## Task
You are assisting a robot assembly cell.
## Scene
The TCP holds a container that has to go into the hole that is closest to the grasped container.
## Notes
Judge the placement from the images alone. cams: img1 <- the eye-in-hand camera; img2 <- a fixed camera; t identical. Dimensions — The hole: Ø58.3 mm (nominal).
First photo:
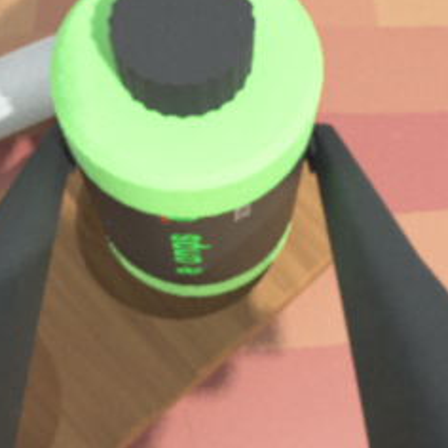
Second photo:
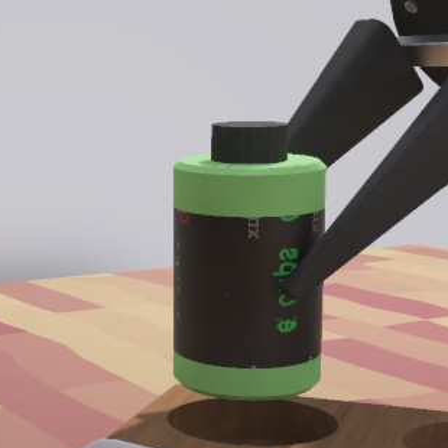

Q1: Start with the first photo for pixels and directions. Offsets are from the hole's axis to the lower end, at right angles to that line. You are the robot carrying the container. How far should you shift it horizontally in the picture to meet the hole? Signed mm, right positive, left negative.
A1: -5.1 mm
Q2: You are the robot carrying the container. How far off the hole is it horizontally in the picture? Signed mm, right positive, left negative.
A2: +5.1 mm
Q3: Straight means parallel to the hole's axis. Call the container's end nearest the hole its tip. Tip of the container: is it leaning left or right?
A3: Right.
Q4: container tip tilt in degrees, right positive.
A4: 2
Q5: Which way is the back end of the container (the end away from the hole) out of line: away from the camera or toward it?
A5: Away from the camera
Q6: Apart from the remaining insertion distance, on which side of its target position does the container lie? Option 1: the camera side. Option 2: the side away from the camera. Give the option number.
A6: 1
